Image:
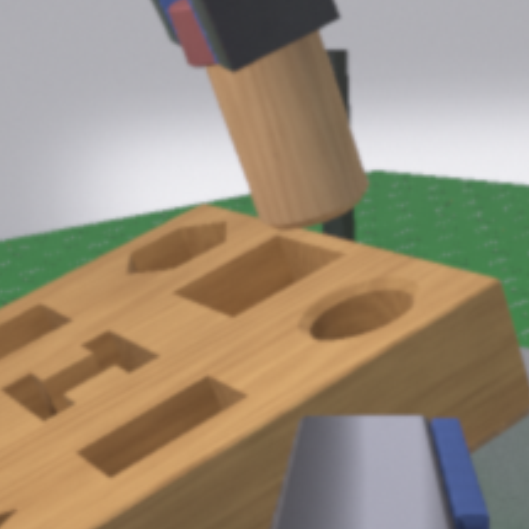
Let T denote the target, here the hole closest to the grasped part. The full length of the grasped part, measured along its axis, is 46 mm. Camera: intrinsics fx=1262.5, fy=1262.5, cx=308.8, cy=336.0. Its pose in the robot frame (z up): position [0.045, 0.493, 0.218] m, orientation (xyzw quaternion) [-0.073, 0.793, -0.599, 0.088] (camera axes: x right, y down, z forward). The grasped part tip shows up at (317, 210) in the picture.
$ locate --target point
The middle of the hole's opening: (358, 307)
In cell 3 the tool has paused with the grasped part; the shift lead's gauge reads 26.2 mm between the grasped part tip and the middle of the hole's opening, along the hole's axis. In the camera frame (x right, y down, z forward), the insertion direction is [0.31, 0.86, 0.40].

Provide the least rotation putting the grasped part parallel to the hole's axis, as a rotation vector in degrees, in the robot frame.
[-2, -1, 1]

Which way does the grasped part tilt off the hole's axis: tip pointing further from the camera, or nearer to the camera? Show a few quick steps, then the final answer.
If it were straight, the grasped part would be seen about 71° from end-on
It's seen about 74° from end-on
Its tail end leans 74 - 71 = 3° further from the camera, so its tip points nearer to the camera
So: Nearer

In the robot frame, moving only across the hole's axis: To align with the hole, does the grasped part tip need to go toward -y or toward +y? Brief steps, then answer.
Move to the right ≈ 1.6 mm, along [-0.93, -0.26, 0.27]
Move further from the camera ≈ 7.5 mm, along [0.30, -0.94, 0.14]
y: 1.6 × -0.26 + 7.5 × -0.94 = -7.5 mm
So: -y

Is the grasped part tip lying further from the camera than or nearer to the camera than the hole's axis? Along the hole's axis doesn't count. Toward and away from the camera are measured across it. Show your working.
Tip at (317, 210), hole at (358, 307)
Gap along the axis ≈ 26.2 mm
Pushed straight in, it lands at (356, 323)
Its miss has a component of 14.5 px nearer to the camera
Scale that way ≈ 1.92 px/mm
Offset = 14.5 / 1.92 = 7.6 mm
So: Nearer

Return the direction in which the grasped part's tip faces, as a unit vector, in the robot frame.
[-0.23, -0.17, -0.96]

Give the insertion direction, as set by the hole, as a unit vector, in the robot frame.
[-0.22, -0.21, -0.95]

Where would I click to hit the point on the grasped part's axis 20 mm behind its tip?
(284, 115)

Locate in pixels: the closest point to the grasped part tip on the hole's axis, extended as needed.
(320, 196)

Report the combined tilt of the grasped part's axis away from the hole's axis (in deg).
3
